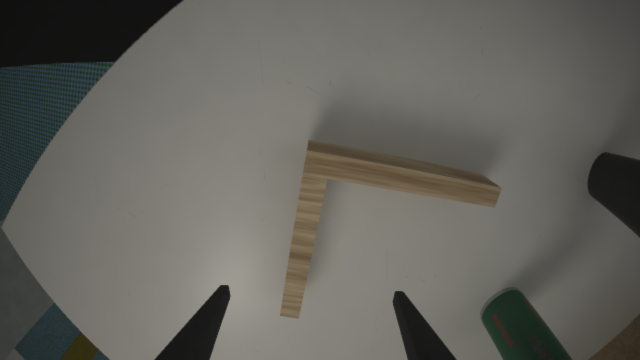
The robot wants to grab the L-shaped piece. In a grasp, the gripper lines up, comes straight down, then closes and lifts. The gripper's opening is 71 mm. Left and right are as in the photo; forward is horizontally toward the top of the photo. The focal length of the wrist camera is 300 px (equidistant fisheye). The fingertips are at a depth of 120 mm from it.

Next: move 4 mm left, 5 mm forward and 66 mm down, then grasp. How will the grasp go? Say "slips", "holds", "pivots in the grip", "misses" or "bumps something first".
misses
